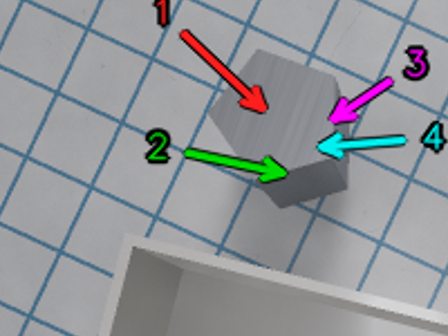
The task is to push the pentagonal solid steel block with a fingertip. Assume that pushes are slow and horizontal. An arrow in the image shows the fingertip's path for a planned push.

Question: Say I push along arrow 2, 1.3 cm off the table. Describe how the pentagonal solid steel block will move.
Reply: It slides, and turns counterclockwise by about 20° (seen from above).
